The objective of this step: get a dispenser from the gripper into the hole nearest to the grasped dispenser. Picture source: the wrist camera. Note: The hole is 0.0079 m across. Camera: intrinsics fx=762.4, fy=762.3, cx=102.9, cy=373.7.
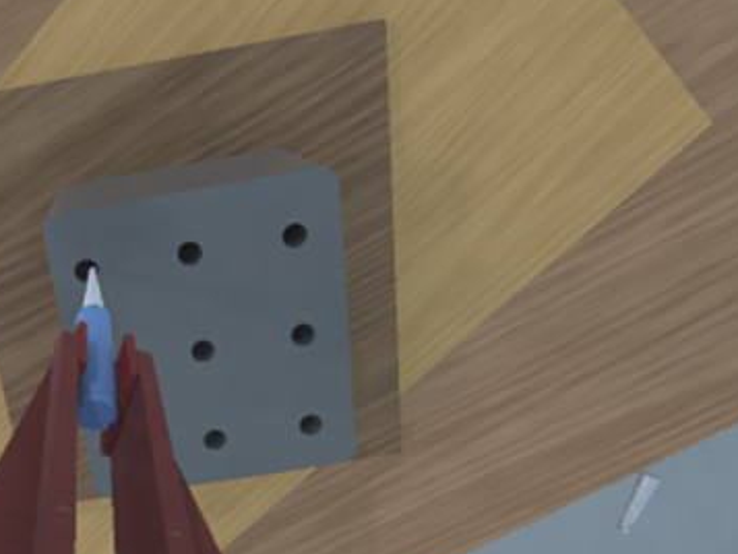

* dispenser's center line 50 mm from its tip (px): (94, 332)
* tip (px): (92, 269)
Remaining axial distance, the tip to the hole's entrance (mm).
Can't tell exactly when looking along the axis: probably 0 to 15 mm. A look from the side would help.
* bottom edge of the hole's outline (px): (86, 283)
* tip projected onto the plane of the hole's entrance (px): (92, 268)
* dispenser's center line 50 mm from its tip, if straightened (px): (89, 315)
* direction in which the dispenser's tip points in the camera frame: [-0.02, -0.45, 0.89]
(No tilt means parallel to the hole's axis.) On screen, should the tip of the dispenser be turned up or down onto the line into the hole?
down
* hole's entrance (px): (86, 271)
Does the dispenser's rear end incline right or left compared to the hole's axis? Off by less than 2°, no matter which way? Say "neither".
neither
